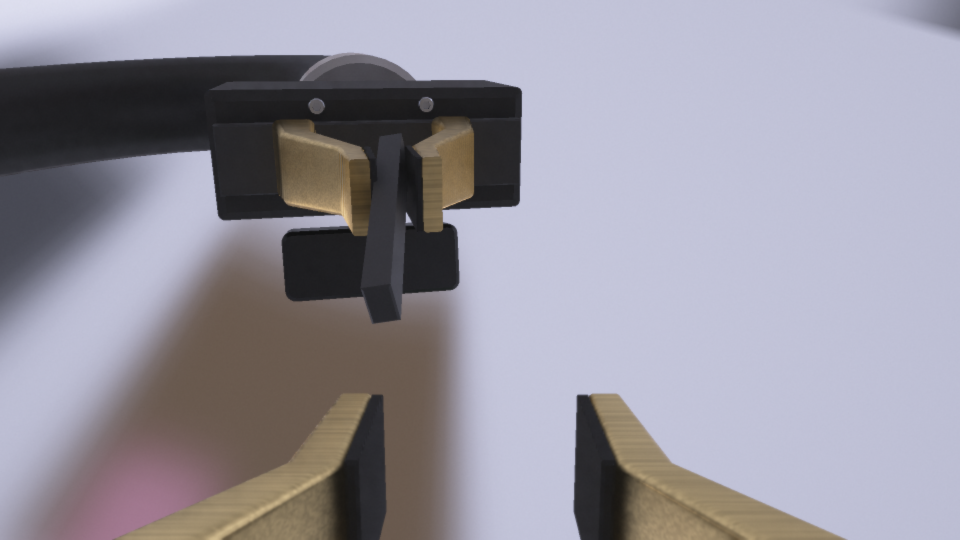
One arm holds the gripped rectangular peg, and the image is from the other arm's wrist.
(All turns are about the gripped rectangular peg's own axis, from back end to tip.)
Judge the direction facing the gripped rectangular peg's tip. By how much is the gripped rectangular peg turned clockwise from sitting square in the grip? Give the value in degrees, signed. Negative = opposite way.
-13

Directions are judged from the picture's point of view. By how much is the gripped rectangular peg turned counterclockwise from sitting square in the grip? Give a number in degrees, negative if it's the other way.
13

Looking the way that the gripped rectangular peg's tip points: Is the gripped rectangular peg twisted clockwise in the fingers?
Yes

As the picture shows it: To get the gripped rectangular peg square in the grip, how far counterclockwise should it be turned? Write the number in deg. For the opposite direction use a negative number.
-13
